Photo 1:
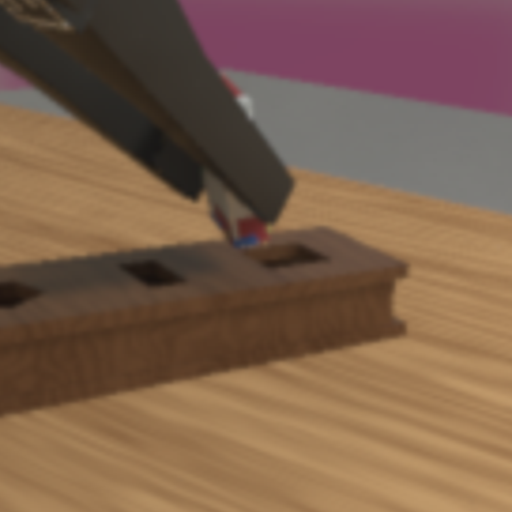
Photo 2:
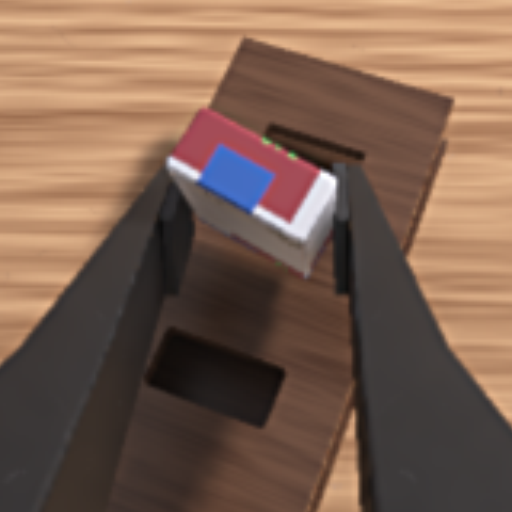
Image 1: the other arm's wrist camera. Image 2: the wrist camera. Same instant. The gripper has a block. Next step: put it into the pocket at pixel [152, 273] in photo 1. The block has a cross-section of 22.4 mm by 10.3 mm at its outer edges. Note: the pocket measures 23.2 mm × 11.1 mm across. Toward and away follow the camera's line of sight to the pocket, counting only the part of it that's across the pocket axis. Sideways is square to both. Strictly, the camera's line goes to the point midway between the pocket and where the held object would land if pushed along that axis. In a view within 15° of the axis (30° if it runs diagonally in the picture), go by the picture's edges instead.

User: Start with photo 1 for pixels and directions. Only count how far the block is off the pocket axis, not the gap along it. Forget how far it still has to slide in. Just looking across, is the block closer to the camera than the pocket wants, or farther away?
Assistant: farther away
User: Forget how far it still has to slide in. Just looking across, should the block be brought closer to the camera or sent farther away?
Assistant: closer
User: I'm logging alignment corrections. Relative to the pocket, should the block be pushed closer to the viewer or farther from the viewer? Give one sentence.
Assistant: It should be pushed closer to the viewer.
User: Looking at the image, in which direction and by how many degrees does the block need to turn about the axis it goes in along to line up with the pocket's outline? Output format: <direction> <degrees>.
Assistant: counterclockwise 9
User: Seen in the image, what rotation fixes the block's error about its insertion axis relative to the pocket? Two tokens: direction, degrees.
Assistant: anticlockwise 9
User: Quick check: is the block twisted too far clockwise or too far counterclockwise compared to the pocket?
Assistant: clockwise
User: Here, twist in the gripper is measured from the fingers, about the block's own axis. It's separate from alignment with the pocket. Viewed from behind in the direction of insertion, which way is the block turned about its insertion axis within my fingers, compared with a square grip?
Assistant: Clockwise
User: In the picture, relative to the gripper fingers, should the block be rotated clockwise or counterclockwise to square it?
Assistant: It should be rotated counterclockwise.
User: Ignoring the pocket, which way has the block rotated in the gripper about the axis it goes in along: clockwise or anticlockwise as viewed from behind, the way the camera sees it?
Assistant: clockwise
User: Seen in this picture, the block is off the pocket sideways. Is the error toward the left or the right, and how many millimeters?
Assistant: Toward the right, 23.8 mm
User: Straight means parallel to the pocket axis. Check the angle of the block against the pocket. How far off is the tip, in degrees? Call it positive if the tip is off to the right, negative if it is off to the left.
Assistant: +7°
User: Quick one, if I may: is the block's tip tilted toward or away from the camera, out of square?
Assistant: Away
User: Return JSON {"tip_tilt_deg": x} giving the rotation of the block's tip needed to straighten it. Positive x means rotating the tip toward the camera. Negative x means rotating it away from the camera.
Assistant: {"tip_tilt_deg": 11}
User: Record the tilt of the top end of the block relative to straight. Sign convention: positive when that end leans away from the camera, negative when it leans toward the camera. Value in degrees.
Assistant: -11°
